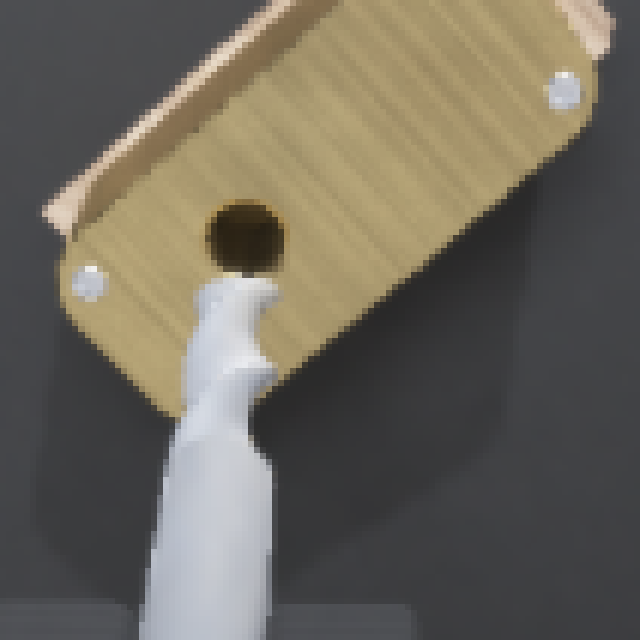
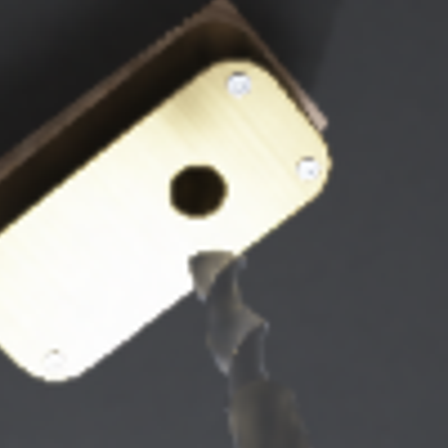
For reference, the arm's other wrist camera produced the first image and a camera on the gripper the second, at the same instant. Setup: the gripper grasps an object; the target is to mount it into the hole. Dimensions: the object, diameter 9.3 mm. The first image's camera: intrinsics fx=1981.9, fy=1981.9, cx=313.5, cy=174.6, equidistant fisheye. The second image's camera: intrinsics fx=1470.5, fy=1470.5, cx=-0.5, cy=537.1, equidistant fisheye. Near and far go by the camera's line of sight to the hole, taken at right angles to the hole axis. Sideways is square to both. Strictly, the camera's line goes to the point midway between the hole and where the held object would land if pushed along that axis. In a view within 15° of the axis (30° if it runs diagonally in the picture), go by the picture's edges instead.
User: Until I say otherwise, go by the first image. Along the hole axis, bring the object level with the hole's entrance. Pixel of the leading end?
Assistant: [246, 225]

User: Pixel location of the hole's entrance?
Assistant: [245, 241]

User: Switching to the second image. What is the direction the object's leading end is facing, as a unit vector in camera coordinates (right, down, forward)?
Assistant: [0.00, -0.57, 0.82]

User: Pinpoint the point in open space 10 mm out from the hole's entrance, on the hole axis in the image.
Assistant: [204, 213]

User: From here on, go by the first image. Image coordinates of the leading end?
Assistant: [238, 295]

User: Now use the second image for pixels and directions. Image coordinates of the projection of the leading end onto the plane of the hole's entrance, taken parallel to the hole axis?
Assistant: [196, 202]

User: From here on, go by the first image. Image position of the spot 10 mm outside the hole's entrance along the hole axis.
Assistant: [242, 268]

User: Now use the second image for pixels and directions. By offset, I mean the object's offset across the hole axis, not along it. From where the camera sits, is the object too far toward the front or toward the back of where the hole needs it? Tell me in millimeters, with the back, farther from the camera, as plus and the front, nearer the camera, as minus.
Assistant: +1.9 mm

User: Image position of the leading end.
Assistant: [215, 261]

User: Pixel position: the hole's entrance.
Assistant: [197, 191]

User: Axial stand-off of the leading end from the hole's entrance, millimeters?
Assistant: 25.6 mm
